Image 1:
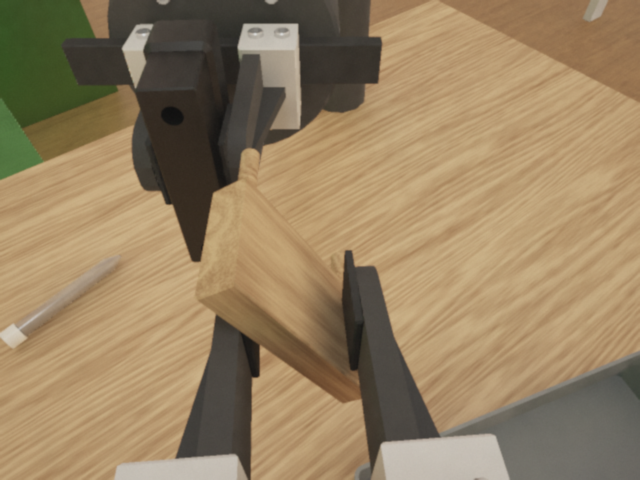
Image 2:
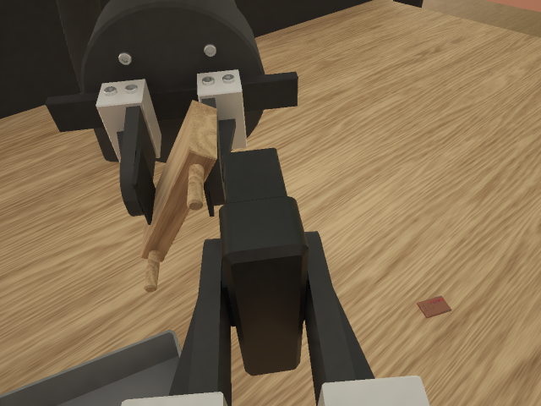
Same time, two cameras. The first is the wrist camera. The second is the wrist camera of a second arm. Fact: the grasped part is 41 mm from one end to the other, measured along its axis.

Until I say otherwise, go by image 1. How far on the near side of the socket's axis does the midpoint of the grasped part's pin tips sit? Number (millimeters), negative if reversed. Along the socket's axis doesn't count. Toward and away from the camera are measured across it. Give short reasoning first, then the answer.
Image 1: leading end at (299, 210), socket at (193, 191)
Image 2: leading end at (169, 253), socket at (255, 226)
Let g be the gap along the axis, d the offset away from image 1's camera, and s the offset to the right in image 1
s ≈ 26.4 mm
In image 1 it looks -0.3 mm out along the axis: 0.68 g + 0.72 d - 0.12 s = -0.3
In image 2 it looks -4.0 mm out along the axis: 0.77 g - 0.63 d - 0.08 s = -4.0
Solving: g = 0.5 mm, d = 3.6 mm
=> -3.6
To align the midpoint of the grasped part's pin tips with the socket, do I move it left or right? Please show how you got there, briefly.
Leading end at (299, 210), socket at (193, 191)
Gap along the axis ≈ 0.4 mm
Pushed straight in, it lands at (299, 209)
Its miss has a component of 106.4 px right
Scale that way ≈ 4.03 px/mm
Offset = 106.4 / 4.03 = 26.4 mm
=> left
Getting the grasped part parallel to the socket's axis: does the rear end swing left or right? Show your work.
Leading end at (299, 210)
30 mm back along its center line: (299, 309)
If it were straight, that would be at (304, 308)
The difference has a component of 4.9 px left
At about 4.63 px/mm, that's 4.9 / 4.63 = 1.1 mm
Its rear end leans asin(1.1 / 30) = 2° that way, so its leading end points right
=> right
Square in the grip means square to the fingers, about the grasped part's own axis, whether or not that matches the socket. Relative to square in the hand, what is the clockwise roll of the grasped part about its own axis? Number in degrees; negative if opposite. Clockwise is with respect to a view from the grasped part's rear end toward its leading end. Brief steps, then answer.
Across its leading end, its midline runs from (292, 213) to (305, 207)
Square in the fingers, that would run from (291, 210) to (306, 210)
So it's rolled about 29° counterclockwise
=> -29
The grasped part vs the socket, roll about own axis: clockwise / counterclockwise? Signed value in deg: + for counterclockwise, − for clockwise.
+29
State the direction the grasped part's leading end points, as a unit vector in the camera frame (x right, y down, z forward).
[-0.03, -0.75, 0.66]
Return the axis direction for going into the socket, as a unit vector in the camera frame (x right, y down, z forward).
[-0.06, -0.74, 0.67]
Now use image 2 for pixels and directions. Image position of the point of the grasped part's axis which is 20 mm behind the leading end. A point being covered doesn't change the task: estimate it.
(174, 203)
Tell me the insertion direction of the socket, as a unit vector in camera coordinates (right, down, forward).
[0.13, 0.72, -0.68]
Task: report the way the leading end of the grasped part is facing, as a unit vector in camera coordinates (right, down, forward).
[0.10, 0.72, -0.69]
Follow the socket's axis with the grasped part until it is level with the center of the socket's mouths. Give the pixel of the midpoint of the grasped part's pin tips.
(169, 254)
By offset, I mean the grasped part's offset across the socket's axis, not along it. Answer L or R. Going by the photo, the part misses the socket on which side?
L
